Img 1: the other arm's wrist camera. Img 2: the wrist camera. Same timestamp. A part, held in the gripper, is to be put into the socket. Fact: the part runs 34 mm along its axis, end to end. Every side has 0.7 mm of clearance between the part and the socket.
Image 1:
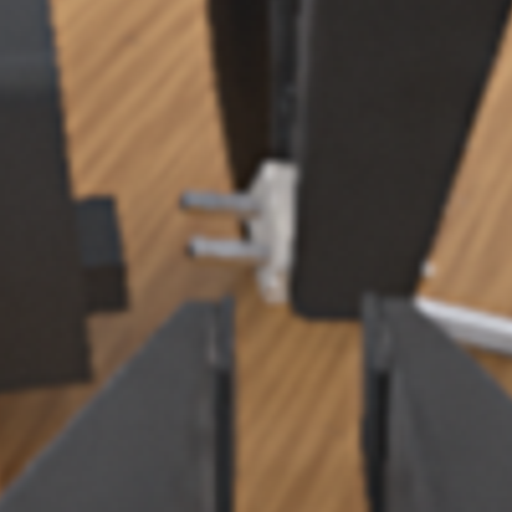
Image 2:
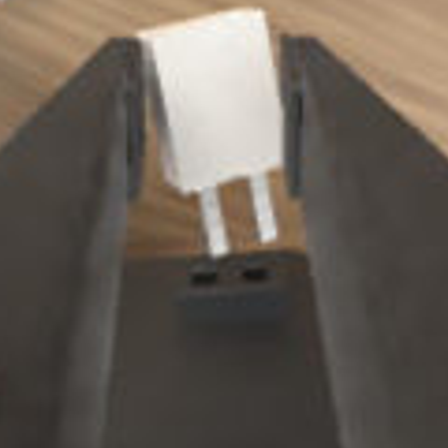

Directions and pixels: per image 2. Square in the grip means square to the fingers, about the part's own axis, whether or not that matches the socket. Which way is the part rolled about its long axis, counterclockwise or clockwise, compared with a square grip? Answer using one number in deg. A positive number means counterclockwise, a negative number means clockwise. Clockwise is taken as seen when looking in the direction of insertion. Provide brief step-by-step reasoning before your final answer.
Across its tip, its midline runs from (210, 254) to (274, 235)
Square in the fingers, that would run from (208, 251) to (276, 238)
So it's rolled about 18° counterclockwise
=> 18

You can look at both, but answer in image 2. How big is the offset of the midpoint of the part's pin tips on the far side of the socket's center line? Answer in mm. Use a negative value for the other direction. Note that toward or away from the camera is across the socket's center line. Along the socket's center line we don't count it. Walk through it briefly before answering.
Image 2: tip at (242, 244), socket at (230, 274)
Image 1: tip at (186, 226), socket at (123, 251)
Let g be the gap along the axis, d the offset away from image 2's camera, and s the offset to the right in image 2
s ≈ 2.3 mm
In image 2 it looks 4.2 mm out along the axis: 0.81 g + 0.59 d = 4.2
In image 1 it looks -2.5 mm across the axis (down is positive): 0.79 d + 0.61 s = -2.5
Solving: g = 8.8 mm, d = -4.9 mm
=> -4.9

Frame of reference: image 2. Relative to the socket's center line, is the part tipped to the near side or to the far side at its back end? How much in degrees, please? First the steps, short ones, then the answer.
If it were straight, the part would be seen about 55° from end-on
It's seen about 72° from end-on
Its back end leans 72 - 55 = 17° to the far side, so its tip points to the near side
=> far side, 17°

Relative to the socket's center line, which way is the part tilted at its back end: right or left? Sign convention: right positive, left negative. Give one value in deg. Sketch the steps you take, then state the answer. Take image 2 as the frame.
Tip at (242, 244)
30 mm back along its center line: (204, 51)
If it were straight, that would be at (227, 66)
The difference has a component of 22.4 px left
At about 7.0 px/mm, that's 22.4 / 7.0 = 3.2 mm
Its back end leans asin(3.2 / 30) = 6° that way, so its tip points right
=> -6

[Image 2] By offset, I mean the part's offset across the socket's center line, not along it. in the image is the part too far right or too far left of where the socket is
too far right

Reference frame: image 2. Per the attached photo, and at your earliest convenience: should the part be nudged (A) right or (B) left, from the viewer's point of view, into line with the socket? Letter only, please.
B

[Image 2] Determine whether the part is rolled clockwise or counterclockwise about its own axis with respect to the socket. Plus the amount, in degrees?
counterclockwise, 21°

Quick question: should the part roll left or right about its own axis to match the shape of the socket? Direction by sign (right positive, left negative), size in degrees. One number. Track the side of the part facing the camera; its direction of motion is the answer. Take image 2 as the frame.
-21
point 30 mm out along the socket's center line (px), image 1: (334, 229)
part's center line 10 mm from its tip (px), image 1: (254, 231)
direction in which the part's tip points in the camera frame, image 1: [-0.92, -0.03, -0.39]
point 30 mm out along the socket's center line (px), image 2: (214, 107)
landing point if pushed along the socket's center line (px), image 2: (246, 292)
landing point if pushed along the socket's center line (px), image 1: (122, 233)

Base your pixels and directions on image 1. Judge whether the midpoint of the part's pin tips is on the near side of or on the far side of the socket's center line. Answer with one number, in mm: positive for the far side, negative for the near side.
-4.9

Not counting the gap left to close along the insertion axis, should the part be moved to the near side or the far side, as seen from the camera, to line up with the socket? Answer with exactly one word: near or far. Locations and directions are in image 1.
far
